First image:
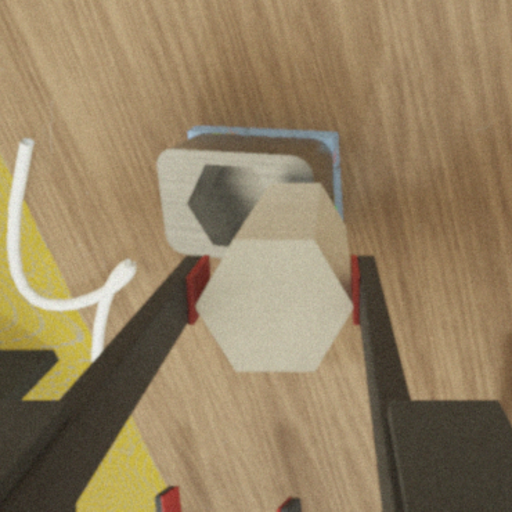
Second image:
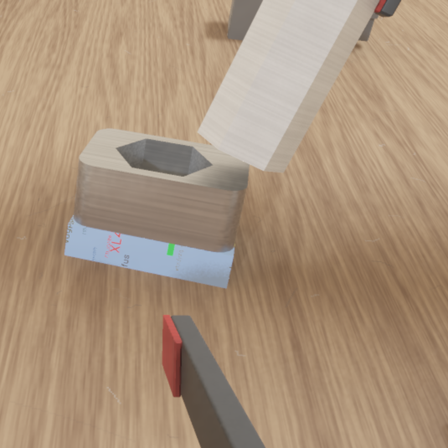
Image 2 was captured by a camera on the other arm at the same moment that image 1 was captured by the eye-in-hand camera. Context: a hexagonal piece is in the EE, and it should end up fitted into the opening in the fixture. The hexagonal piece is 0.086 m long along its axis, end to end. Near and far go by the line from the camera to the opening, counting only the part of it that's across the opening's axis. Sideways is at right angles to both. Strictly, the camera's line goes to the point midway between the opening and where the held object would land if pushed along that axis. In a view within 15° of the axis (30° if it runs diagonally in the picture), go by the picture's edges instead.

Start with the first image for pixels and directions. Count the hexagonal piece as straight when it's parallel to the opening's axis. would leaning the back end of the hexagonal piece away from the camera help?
yes
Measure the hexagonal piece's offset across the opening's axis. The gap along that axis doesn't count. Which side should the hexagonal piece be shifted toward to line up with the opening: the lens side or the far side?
the far side
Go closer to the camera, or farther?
Farther.
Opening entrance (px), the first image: (232, 207)
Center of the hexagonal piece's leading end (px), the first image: (295, 226)
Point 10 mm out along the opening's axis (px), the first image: (221, 216)
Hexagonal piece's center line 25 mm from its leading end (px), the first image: (291, 242)
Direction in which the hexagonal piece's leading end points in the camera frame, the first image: [0.00, -0.15, 0.99]
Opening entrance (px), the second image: (163, 156)
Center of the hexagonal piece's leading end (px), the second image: (240, 152)
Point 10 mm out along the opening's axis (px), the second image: (167, 134)
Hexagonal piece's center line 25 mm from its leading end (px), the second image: (270, 96)
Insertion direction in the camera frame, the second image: [-0.09, 0.88, 0.47]
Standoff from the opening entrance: 8 mm
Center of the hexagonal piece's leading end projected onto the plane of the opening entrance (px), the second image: (236, 170)
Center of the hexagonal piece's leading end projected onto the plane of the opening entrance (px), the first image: (302, 218)
